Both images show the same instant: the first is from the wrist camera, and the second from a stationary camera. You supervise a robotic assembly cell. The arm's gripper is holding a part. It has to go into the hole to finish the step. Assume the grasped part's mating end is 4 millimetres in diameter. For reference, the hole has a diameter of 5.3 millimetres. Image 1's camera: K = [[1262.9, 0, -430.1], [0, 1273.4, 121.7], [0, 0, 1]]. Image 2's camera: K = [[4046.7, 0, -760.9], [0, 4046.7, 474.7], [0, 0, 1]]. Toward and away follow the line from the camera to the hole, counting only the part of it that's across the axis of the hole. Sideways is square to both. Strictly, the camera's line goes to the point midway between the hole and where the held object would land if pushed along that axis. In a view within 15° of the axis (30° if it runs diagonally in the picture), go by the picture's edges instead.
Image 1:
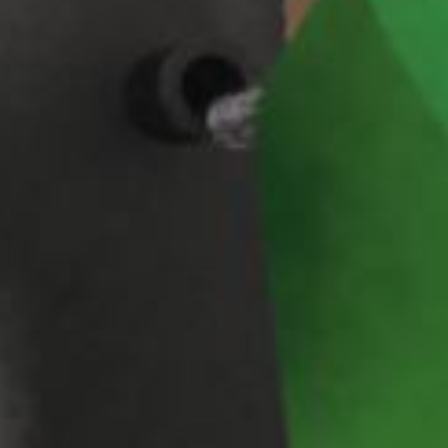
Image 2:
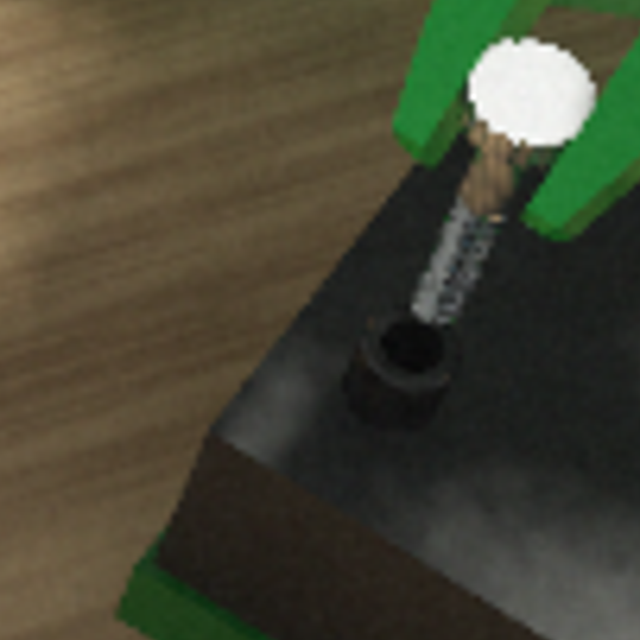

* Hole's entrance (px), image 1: [212, 87]
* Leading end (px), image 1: [232, 123]
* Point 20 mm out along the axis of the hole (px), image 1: [373, 48]
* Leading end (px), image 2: [435, 305]
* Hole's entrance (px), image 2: [412, 346]
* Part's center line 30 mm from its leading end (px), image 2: [528, 99]
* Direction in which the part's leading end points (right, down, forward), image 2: [0.02, 0.49, 0.87]
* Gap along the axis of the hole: 2 mm
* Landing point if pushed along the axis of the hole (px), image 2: [428, 319]
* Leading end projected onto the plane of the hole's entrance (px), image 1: [218, 125]
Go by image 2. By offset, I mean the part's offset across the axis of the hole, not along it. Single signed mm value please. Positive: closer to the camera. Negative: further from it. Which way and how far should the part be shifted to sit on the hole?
3
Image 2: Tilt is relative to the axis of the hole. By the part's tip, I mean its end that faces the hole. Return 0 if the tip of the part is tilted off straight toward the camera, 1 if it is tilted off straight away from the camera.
1
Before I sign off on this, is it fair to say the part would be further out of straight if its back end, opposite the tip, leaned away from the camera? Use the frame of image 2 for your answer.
No
